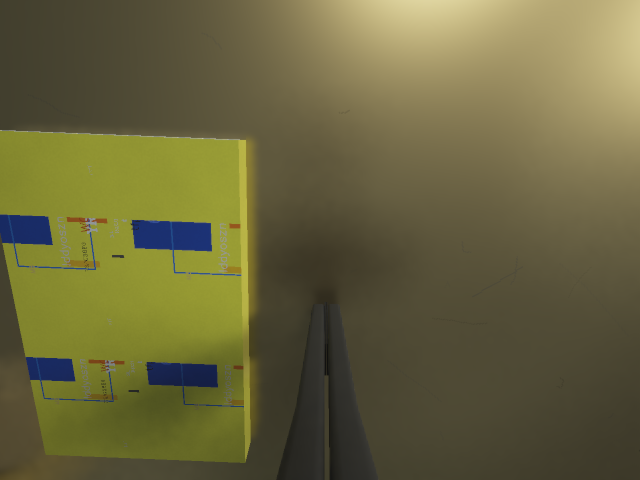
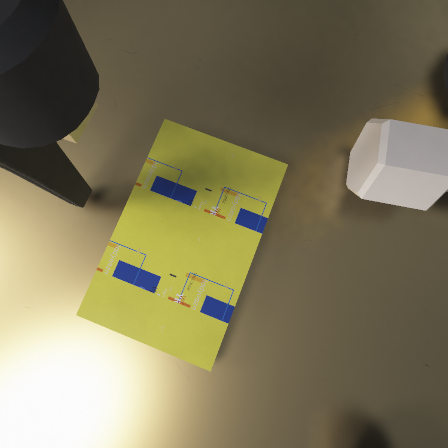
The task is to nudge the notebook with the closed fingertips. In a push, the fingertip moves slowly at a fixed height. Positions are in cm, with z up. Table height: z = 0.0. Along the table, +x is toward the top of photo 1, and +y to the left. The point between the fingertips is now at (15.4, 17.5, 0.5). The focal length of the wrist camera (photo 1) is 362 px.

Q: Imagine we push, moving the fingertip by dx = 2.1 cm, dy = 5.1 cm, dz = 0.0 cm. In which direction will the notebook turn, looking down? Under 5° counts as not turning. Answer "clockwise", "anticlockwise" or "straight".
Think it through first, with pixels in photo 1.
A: The push goes from (326, 316) to (204, 269).
In photo 1, it goes mostly left.
The center of mass is at (137, 311).
The push's line passes above the center of mass.
Pushing left, above the center of mass, turns it counterclockwise.
Answer: anticlockwise

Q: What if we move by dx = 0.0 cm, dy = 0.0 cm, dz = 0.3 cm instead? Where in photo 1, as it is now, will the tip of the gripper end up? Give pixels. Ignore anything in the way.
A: (326, 319)

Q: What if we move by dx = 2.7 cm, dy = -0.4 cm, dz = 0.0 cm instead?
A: (336, 258)

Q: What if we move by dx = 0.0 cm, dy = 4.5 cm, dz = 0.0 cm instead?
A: (221, 315)
